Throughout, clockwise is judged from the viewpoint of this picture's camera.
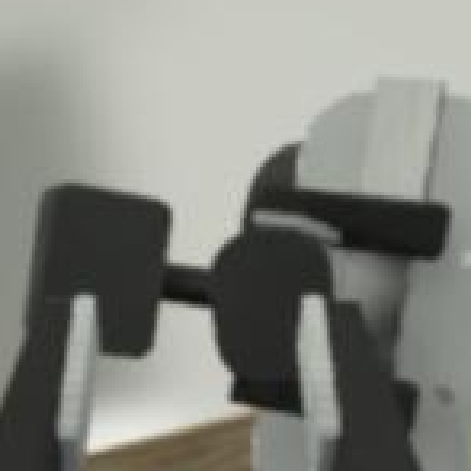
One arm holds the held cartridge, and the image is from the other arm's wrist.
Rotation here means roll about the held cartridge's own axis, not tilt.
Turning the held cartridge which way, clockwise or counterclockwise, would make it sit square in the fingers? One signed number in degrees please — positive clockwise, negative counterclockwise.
15.0
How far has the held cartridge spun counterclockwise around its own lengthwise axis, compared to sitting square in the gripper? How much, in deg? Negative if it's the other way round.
15.0
